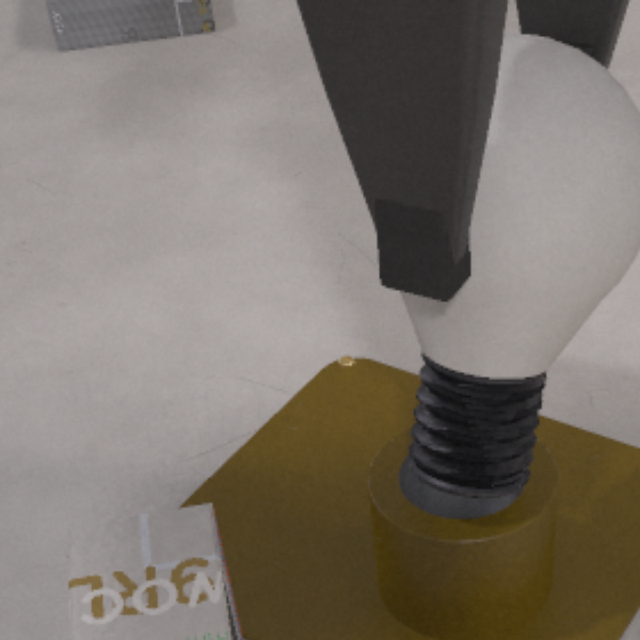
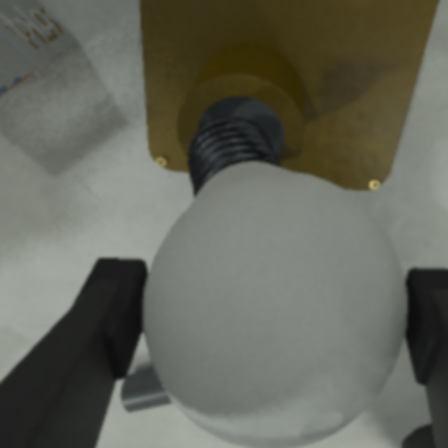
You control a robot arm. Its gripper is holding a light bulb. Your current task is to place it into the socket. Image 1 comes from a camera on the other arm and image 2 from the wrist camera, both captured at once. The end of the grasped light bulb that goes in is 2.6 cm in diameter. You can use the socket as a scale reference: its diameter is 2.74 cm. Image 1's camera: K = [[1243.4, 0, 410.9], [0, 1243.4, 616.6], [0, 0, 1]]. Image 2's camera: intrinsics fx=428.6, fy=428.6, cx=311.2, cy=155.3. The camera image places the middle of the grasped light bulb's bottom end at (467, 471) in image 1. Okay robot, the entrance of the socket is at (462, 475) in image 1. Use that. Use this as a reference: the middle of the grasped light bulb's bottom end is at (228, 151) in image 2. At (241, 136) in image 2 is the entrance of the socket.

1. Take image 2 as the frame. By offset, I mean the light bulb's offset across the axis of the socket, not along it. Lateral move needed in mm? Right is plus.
2.7 mm
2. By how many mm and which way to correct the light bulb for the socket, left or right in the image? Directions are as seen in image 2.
2.7 mm right
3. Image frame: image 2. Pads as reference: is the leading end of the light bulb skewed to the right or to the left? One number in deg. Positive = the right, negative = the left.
-18
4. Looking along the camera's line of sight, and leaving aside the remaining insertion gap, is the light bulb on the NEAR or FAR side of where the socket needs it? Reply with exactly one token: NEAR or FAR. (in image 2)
FAR
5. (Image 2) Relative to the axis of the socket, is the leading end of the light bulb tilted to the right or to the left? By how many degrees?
left, 18°
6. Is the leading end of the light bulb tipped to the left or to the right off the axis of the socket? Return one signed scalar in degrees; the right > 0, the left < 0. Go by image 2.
-18
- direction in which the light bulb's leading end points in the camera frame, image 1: [-0.11, 0.84, 0.53]
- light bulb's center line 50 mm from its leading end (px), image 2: (269, 271)
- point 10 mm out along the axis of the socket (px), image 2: (237, 152)
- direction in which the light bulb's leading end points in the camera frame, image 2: [-0.33, -0.53, 0.78]
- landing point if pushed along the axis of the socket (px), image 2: (230, 143)
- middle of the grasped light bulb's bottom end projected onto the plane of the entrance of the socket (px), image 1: (468, 488)
